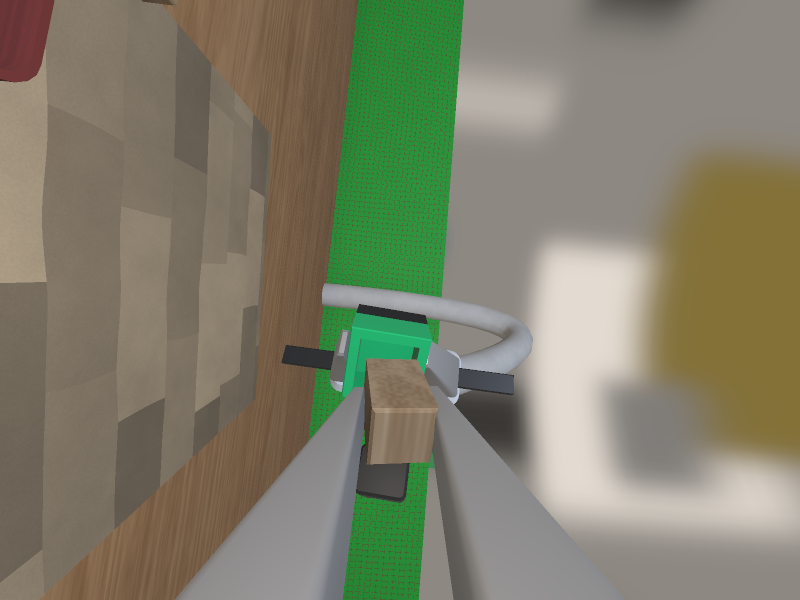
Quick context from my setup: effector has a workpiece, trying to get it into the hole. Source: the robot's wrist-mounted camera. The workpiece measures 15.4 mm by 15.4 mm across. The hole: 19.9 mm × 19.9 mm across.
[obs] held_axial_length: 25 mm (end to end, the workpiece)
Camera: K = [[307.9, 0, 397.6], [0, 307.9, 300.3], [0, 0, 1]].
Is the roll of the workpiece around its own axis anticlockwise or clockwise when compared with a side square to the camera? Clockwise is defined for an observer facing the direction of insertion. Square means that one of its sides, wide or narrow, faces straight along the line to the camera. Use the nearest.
clockwise
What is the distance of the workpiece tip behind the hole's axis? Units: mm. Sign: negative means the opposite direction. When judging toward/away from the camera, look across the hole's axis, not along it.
-2.1
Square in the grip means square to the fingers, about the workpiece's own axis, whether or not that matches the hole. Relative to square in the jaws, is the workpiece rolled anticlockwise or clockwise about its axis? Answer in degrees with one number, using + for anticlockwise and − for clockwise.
-6
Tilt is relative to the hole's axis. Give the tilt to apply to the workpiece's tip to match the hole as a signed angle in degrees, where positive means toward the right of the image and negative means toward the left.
+8°
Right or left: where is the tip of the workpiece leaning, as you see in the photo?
left
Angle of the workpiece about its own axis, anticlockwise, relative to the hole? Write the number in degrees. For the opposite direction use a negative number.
4
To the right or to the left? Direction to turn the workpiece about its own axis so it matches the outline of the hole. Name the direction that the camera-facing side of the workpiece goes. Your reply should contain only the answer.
right
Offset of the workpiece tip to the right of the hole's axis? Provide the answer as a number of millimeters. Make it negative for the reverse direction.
1.5
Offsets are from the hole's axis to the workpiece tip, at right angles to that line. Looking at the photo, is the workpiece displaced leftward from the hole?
No
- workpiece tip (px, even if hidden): [389, 380]
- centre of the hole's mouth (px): [385, 369]
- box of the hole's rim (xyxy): [352, 338, 419, 398]
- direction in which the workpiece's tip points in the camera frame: [-0.15, -0.29, 0.95]
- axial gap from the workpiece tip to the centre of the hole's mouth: 10.0 mm
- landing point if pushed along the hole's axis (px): [389, 364]
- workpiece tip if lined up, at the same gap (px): [384, 386]
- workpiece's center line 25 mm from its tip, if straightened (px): [387, 440]
